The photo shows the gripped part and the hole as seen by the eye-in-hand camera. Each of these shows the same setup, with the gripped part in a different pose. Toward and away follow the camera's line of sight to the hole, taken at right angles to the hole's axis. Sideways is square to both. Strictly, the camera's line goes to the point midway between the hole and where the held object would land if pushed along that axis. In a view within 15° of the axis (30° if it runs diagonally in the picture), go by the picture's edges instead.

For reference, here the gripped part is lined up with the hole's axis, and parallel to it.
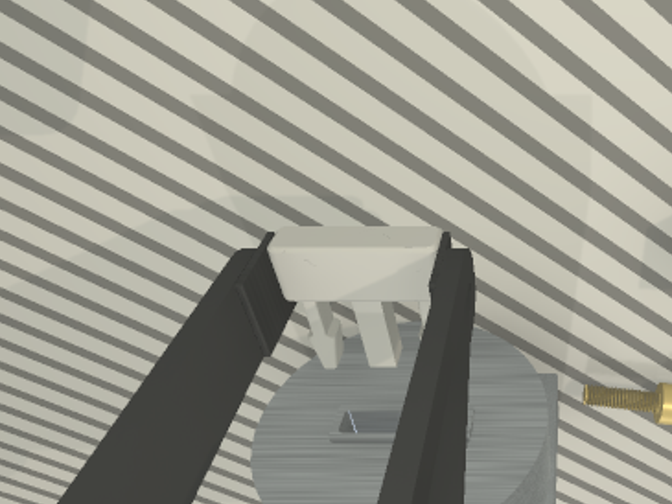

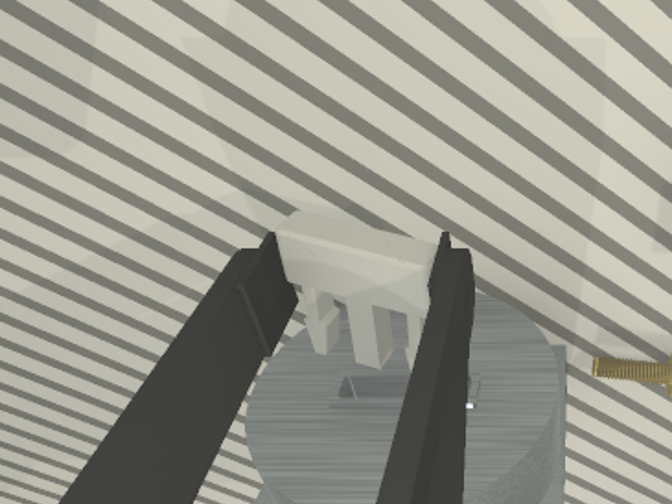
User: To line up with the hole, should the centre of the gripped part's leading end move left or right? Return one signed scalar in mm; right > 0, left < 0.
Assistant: +5.8
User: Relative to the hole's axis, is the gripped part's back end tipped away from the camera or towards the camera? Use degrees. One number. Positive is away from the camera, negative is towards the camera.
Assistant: -2
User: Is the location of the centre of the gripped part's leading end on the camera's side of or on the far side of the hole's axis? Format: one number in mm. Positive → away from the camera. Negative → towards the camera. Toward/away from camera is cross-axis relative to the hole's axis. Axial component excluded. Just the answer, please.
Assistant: +2.8
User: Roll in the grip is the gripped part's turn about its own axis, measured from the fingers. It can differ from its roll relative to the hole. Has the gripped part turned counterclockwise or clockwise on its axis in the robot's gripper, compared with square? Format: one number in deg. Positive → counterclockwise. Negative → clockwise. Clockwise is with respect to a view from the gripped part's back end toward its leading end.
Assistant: -16
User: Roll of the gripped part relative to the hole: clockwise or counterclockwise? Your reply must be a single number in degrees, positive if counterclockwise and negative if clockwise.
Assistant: -16
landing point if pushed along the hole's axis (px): (382, 385)
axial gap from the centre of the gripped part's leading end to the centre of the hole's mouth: 10.9 mm

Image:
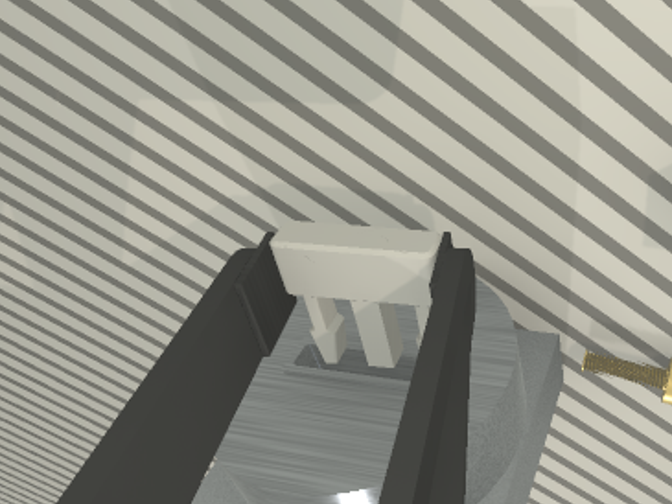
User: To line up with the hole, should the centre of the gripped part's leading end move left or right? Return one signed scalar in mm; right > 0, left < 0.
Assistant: -7.1
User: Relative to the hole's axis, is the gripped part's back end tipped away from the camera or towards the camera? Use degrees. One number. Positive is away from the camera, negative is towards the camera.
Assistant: +1
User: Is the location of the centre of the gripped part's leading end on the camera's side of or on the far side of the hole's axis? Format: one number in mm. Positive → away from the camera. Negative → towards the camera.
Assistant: -5.6
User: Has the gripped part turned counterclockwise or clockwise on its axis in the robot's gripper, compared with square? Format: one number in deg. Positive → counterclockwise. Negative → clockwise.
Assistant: -7
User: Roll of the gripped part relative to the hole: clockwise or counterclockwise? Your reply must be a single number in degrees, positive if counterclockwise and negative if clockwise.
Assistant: +5
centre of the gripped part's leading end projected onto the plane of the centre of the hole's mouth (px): (389, 365)
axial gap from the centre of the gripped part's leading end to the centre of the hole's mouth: 3.0 mm

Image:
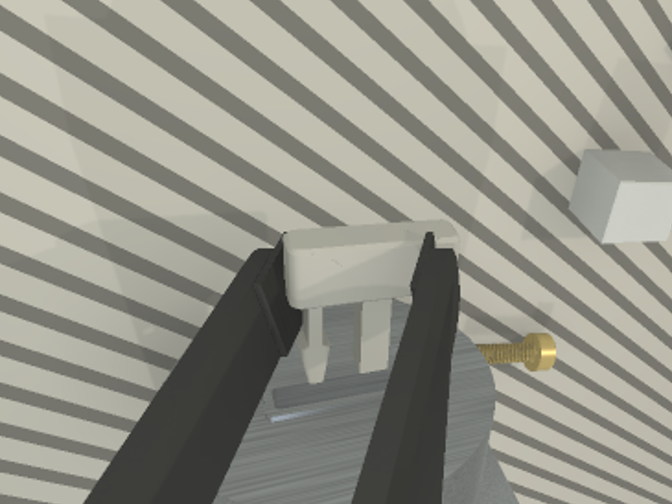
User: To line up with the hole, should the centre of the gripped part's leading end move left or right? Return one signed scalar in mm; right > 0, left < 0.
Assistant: -6.1
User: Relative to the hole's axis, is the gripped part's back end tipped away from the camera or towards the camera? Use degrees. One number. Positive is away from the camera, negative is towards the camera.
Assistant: 0
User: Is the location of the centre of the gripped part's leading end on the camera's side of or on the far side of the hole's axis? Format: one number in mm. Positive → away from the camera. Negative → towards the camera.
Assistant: -2.1
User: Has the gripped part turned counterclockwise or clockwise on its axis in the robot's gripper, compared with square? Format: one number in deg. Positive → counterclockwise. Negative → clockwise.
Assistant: +29
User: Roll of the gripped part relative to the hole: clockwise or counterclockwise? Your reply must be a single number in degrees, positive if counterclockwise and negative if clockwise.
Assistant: +1
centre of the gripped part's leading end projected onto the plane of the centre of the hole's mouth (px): (368, 391)
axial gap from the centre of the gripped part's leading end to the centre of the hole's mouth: 10.1 mm

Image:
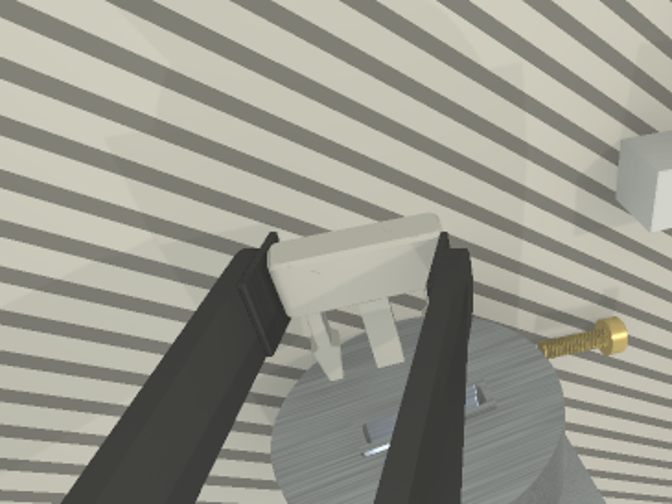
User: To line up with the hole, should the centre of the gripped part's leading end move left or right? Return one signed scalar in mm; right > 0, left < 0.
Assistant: +5.8
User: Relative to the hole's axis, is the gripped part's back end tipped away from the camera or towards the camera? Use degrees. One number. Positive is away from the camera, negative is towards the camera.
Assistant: -1
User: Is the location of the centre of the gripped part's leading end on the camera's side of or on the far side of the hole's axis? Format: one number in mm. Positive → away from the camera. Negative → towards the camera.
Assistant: 0.0
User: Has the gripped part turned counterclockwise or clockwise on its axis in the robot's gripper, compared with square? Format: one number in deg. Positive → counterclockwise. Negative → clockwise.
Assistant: +19
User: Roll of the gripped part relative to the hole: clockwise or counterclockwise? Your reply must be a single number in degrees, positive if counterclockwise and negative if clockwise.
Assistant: -7
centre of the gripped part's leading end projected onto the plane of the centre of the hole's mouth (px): (405, 418)
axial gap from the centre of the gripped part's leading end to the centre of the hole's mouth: 25.6 mm

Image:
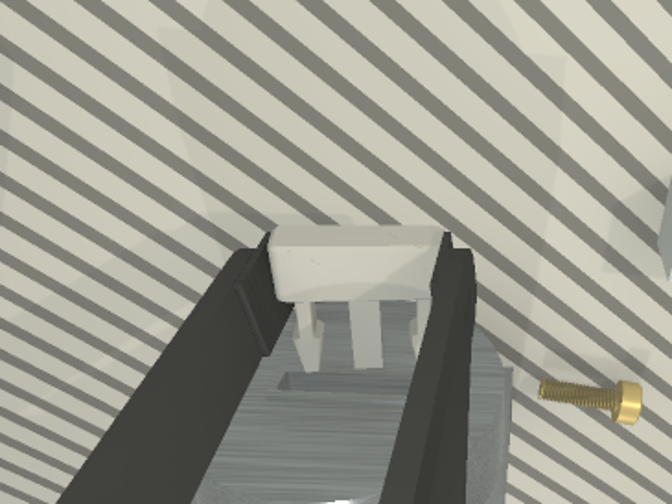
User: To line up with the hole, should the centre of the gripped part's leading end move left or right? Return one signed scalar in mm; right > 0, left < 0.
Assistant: -6.1
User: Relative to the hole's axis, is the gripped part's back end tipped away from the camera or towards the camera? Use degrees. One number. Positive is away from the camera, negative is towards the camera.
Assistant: -7
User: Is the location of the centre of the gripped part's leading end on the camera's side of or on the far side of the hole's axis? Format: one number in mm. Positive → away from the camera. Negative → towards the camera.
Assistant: -2.3
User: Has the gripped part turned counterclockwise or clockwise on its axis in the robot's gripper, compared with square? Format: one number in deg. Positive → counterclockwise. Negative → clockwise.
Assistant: +11
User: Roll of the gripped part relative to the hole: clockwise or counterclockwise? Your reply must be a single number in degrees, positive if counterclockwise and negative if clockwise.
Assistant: +10
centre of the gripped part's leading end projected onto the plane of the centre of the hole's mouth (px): (372, 384)
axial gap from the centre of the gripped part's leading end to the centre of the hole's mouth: 8.6 mm

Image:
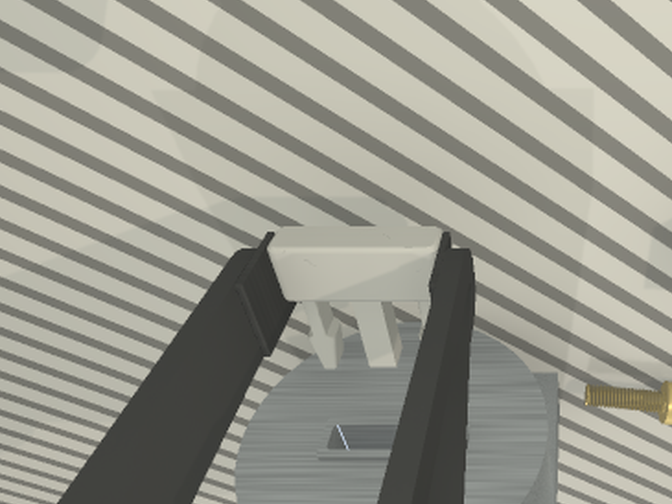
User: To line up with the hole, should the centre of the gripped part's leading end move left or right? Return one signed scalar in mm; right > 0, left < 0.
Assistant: -4.2
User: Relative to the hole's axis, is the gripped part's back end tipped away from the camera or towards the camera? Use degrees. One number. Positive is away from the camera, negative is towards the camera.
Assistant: +4
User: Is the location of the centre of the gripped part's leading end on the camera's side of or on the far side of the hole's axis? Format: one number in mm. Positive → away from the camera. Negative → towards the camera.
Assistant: +10.1
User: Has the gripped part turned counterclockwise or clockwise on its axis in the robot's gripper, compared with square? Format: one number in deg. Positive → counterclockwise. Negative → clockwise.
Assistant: 0
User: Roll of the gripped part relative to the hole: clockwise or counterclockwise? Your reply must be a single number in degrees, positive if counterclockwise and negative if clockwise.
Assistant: 0
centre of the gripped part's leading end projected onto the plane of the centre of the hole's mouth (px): (400, 404)
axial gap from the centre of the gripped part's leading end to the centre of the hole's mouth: 20.5 mm
